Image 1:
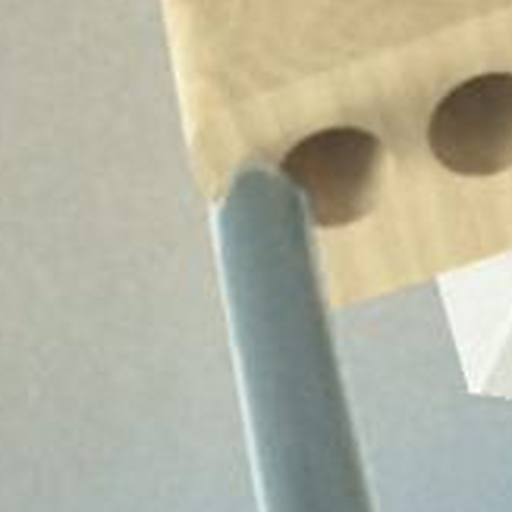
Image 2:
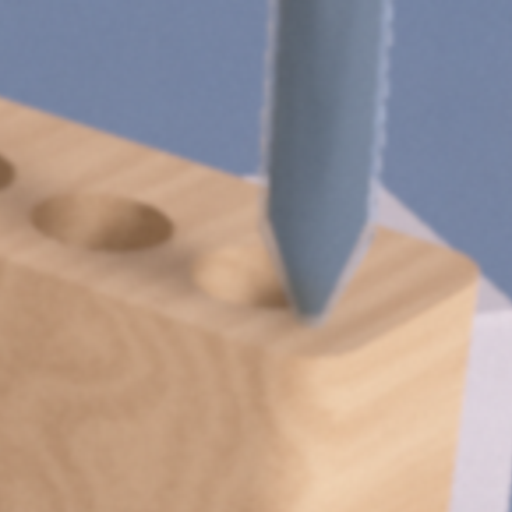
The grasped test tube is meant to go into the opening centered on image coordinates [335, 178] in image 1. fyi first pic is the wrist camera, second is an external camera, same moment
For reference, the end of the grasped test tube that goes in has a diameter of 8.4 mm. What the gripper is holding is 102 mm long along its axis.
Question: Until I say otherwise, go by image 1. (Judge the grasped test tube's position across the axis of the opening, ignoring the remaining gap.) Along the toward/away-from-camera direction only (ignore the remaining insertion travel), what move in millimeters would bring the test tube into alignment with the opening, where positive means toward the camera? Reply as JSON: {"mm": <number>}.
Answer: {"mm": -3.8}
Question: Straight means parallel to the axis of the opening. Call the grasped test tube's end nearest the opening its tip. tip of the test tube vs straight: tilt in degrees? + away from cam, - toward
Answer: +4°
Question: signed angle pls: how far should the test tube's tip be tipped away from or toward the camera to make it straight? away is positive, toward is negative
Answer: -4°
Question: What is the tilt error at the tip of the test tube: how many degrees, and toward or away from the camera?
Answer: 4° away from the camera
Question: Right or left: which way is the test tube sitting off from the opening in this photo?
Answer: left
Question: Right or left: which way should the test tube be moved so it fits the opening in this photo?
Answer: right
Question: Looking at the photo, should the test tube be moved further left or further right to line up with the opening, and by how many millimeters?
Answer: Further right, 7.1 mm
